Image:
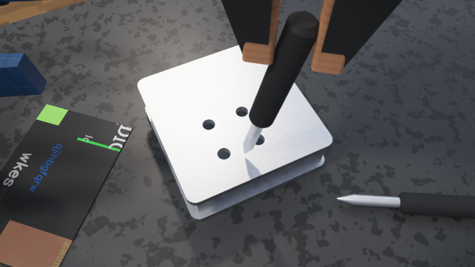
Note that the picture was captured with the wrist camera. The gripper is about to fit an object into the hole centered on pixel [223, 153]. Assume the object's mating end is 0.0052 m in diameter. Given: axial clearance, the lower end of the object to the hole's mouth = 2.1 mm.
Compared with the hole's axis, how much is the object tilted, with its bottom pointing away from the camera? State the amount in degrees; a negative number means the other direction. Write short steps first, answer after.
Bottom at (244, 153)
50 mm back along its center line: (273, 89)
If it were straight, that would be at (247, 85)
The difference has a component of 3.3 px nearer to the camera
At about 2.21 px/mm, that's 3.3 / 2.21 = 1.5 mm
Its upper end leans asin(1.5 / 50) = 2° that way, so its bottom points further from the camera
=> 2

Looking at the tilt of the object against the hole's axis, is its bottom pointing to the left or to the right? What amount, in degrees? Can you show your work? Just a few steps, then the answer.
Bottom at (244, 153)
50 mm back along its center line: (273, 89)
If it were straight, that would be at (247, 85)
The difference has a component of 26.7 px to the right
At about 2.8 px/mm, that's 26.7 / 2.8 = 9.5 mm
Its upper end leans asin(9.5 / 50) = 11° that way, so its bottom points to the left
=> 11° left

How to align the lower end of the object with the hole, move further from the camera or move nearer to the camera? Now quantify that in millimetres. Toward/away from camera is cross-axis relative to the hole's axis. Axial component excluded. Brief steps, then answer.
Bottom at (244, 153), hole at (223, 153)
Gap along the axis ≈ 2.1 mm
Pushed straight in, it lands at (244, 155)
Its miss has a component of 1.8 px nearer to the camera
Scale that way ≈ 1.88 px/mm
Offset = 1.8 / 1.88 = 1.0 mm
=> 1.0 mm further

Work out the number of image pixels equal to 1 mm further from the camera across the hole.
1.9

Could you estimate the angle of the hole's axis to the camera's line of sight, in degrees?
29

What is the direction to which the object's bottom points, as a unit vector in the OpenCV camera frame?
[-0.19, 0.49, 0.85]
